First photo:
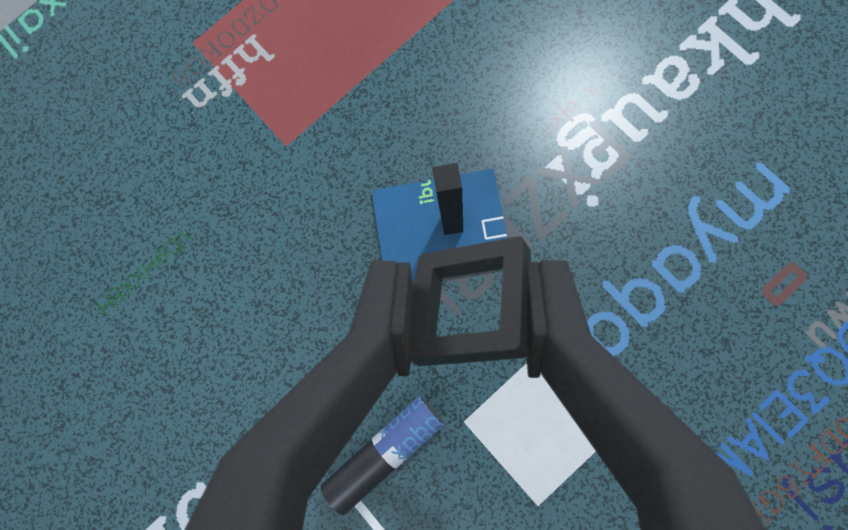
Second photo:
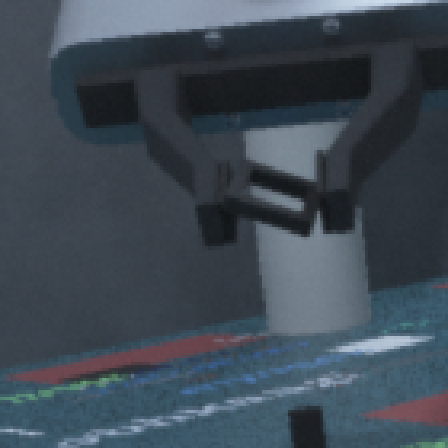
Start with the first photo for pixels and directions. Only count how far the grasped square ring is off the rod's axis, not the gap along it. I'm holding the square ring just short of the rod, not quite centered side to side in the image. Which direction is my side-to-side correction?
Leftward.
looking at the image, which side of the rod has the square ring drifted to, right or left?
right
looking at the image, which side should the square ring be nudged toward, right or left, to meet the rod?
left
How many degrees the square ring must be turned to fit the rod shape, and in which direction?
10° counterclockwise
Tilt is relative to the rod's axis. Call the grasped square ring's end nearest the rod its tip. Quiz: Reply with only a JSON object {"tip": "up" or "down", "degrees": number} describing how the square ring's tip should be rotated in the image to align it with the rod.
{"tip": "up", "degrees": 21}
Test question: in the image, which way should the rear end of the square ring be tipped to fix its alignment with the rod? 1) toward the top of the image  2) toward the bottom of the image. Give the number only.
2
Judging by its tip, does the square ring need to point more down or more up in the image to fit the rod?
up
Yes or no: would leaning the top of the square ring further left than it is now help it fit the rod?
no
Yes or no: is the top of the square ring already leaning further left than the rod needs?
yes
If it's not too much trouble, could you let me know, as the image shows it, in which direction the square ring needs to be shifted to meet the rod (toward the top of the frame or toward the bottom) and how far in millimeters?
Toward the top of the frame, 43.7 mm
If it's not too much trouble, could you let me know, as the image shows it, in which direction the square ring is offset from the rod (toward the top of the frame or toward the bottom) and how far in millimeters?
Toward the bottom of the frame, 43.7 mm
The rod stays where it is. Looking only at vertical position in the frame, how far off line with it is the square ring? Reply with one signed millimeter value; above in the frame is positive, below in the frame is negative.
-43.7 mm
